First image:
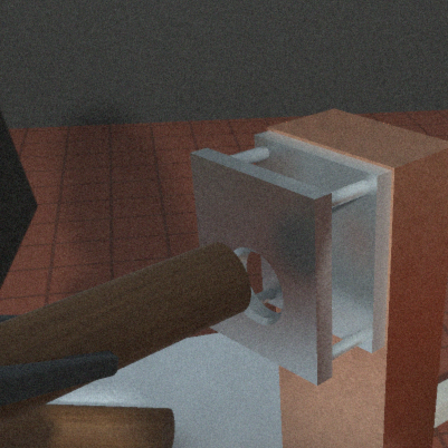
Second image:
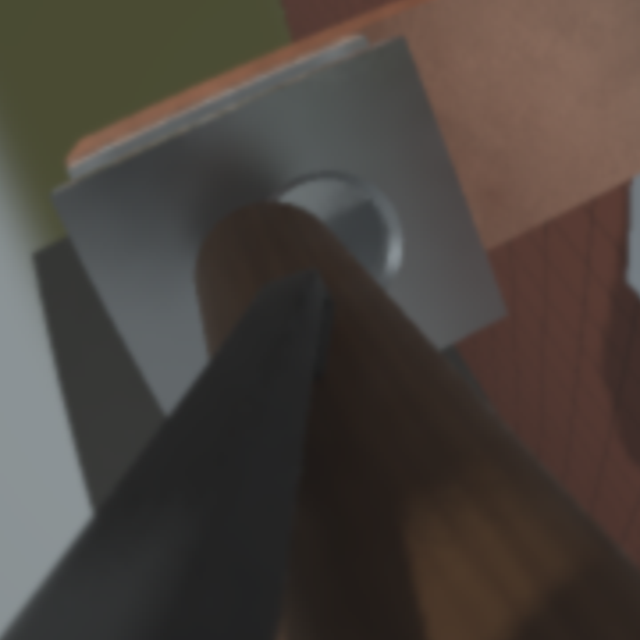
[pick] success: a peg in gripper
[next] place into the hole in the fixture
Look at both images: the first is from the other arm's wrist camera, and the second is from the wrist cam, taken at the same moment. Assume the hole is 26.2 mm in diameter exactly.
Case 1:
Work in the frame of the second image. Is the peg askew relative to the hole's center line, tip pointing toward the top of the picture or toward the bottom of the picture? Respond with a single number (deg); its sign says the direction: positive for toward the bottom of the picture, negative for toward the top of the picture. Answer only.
0
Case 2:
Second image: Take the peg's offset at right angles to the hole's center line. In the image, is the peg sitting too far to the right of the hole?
No
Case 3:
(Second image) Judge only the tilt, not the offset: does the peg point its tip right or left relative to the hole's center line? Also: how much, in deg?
0°
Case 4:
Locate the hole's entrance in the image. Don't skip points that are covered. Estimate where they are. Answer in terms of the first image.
[254, 287]
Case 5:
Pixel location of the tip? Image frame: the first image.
[226, 278]
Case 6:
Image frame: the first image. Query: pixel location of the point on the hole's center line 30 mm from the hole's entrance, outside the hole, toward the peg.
[187, 316]
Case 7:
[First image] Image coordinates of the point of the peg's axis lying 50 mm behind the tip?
[94, 333]
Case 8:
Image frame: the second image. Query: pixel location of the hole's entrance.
[326, 248]
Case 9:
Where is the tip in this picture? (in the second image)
[269, 275]
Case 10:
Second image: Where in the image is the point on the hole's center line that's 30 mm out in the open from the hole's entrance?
[365, 297]
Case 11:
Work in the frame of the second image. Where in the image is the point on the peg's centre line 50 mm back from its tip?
[333, 404]
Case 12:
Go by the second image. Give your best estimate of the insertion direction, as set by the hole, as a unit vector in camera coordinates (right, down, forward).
[-0.28, -0.22, 0.93]
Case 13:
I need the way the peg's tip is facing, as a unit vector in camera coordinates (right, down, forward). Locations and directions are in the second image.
[-0.29, -0.23, 0.93]
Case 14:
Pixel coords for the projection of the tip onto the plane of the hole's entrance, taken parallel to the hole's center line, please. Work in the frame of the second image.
[257, 249]
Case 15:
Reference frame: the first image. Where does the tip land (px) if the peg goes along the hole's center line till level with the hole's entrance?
[263, 262]
